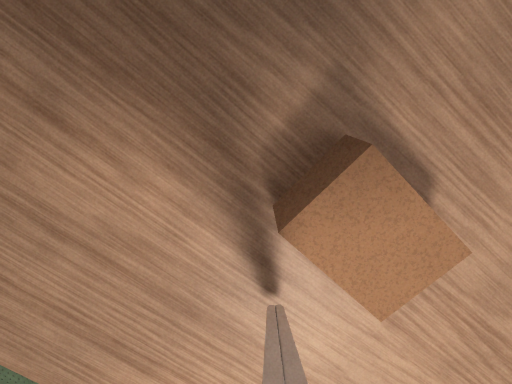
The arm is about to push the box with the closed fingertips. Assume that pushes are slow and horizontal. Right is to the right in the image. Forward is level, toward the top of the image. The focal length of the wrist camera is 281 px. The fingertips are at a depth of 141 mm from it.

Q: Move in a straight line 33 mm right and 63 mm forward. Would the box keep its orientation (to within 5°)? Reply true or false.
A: false

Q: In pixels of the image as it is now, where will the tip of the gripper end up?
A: [355, 186]

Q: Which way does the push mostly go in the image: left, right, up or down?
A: up

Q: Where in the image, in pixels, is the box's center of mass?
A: [362, 226]

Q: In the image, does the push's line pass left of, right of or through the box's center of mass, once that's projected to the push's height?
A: Left of it
